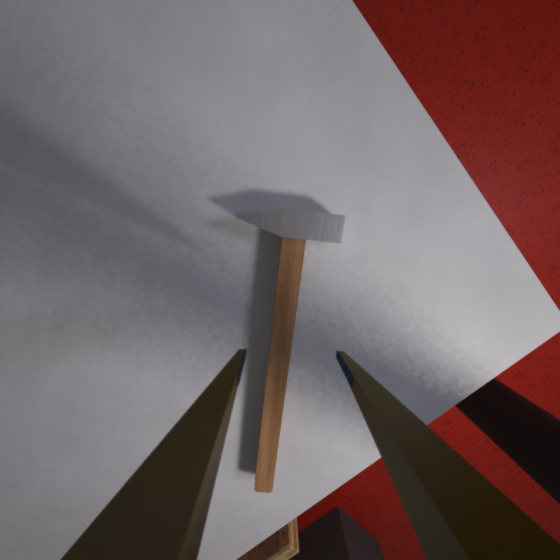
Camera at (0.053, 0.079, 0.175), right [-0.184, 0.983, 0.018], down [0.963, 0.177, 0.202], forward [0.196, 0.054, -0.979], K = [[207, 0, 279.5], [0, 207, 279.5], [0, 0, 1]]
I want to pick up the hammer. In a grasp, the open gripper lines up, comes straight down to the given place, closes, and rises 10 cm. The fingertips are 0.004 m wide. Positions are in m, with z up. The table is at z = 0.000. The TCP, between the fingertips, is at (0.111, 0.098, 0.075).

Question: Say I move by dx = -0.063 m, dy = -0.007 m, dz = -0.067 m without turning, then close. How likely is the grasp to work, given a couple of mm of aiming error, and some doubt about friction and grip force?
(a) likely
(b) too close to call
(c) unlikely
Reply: c

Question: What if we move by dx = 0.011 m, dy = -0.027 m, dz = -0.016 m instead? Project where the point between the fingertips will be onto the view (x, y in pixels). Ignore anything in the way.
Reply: (242, 347)

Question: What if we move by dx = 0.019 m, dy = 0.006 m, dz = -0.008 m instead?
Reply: (293, 375)

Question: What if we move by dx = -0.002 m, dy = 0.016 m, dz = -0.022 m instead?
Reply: (314, 335)

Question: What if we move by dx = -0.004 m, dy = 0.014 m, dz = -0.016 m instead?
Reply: (313, 337)
